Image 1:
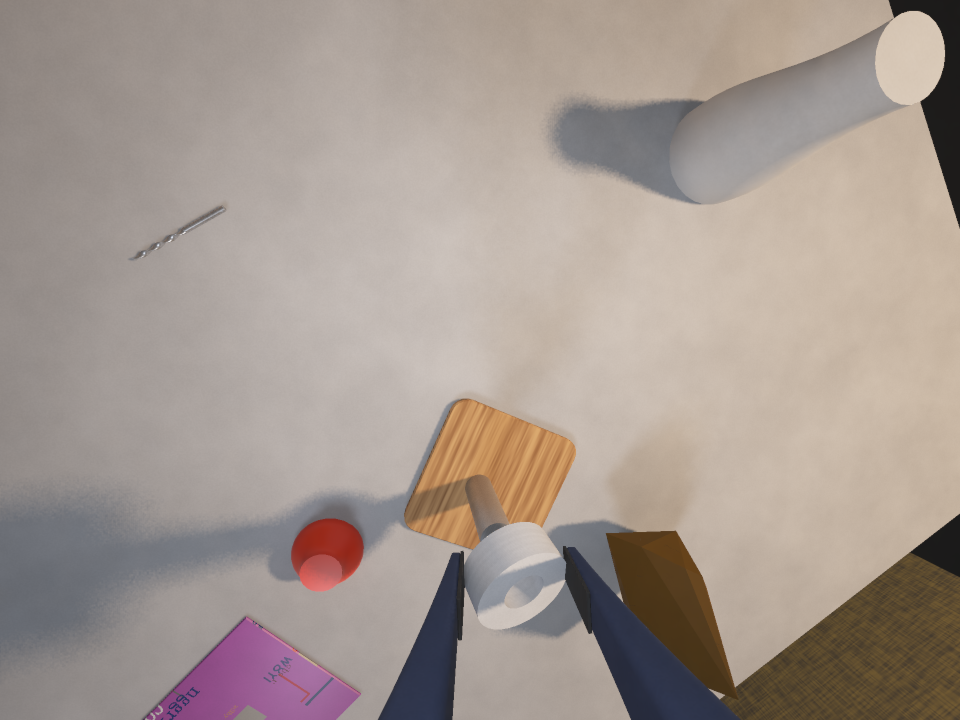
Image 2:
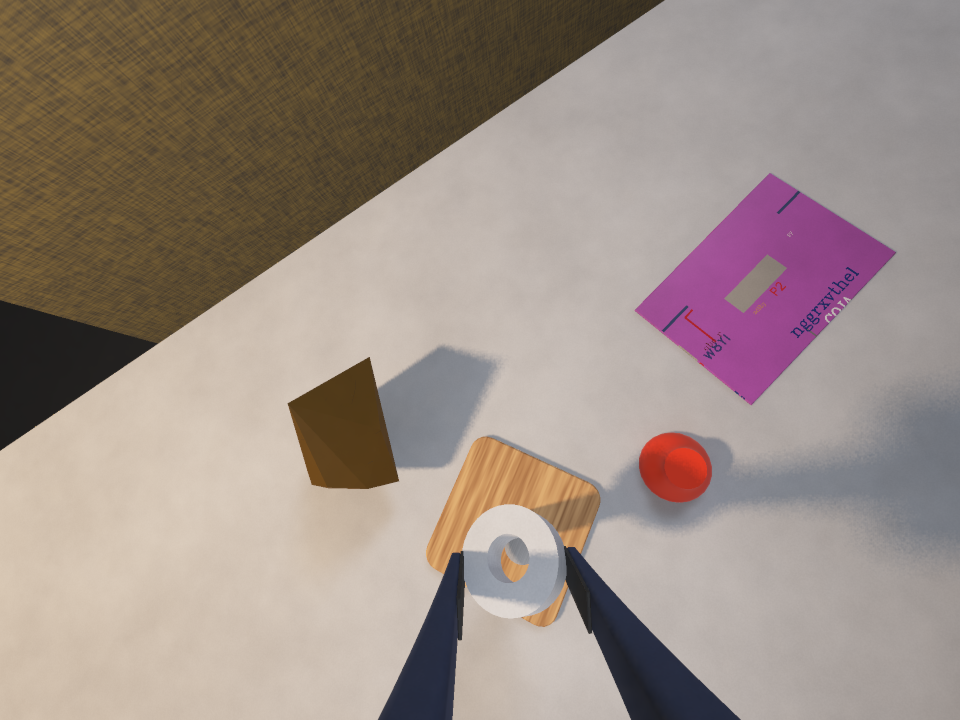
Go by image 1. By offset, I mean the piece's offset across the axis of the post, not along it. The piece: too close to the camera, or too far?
Too close
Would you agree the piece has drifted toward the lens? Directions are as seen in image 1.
Yes
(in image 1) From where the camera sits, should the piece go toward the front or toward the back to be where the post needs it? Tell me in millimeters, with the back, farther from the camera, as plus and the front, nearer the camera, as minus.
+1.8 mm
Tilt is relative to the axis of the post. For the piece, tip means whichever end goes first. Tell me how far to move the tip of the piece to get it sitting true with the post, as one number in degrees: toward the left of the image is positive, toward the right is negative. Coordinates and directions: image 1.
-8.0°
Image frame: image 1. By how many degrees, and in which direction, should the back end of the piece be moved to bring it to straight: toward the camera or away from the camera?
20.2°, toward the camera
